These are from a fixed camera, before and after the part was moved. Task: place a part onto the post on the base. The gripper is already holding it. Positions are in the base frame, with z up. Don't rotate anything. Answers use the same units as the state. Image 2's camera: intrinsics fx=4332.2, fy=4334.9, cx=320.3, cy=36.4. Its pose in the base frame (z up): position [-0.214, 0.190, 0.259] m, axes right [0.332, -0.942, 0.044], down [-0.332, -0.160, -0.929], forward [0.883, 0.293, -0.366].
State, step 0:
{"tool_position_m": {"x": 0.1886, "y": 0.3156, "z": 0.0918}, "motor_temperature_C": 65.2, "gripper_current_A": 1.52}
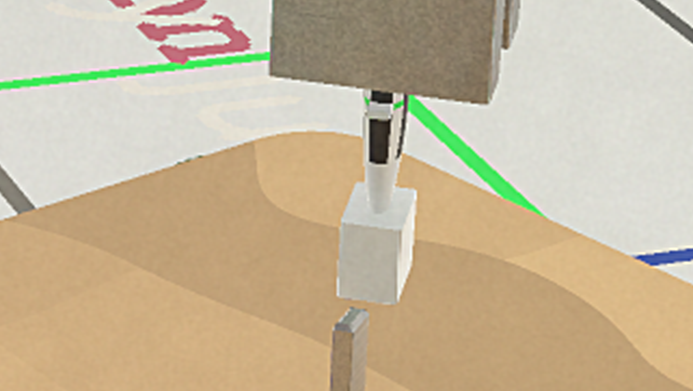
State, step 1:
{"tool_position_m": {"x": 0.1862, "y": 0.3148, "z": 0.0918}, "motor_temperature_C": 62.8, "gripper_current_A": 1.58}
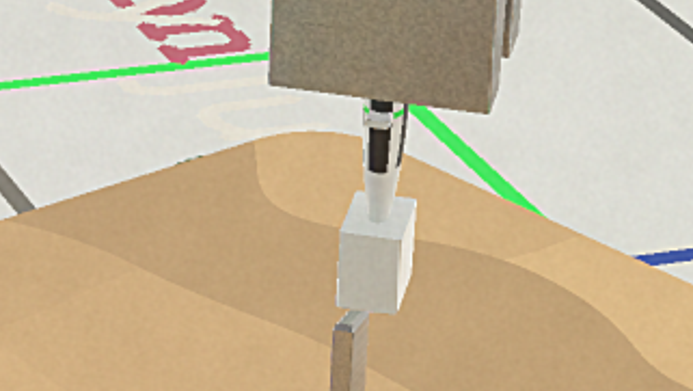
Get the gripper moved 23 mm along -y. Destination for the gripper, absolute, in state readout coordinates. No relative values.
{"x": 0.1862, "y": 0.2918, "z": 0.0918}
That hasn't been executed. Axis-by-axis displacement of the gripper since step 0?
{"x": -0.0024, "y": -0.0008, "z": 0.0000}
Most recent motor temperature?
62.8 C
